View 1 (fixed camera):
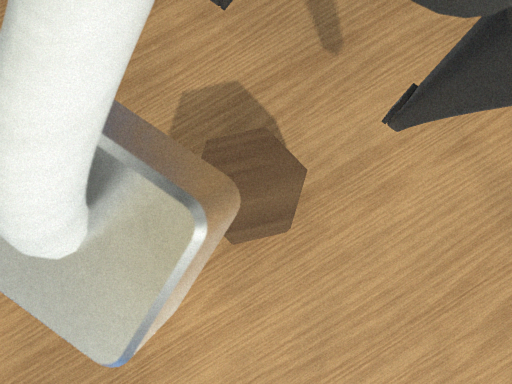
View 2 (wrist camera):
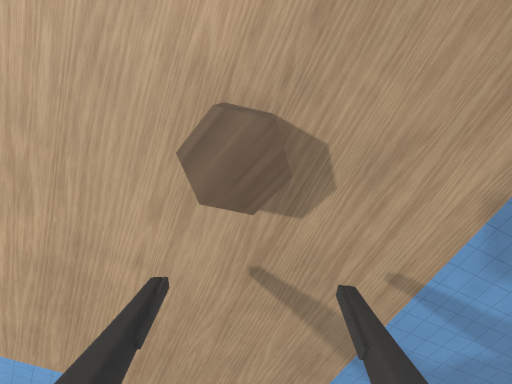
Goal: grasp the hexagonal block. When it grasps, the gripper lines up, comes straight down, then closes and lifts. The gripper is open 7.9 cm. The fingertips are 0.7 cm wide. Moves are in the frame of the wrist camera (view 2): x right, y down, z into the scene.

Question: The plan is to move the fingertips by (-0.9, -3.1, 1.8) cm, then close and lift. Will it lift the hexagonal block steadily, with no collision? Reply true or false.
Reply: false
